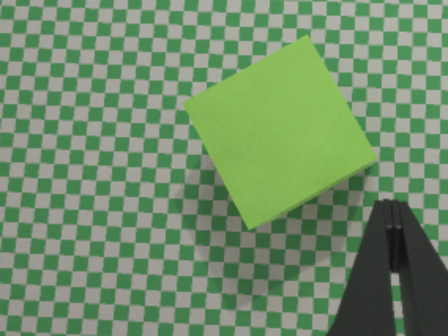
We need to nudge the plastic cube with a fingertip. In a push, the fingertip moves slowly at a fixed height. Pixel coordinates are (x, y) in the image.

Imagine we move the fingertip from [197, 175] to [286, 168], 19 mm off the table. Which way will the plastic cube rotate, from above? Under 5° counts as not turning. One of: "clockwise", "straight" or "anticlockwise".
anticlockwise
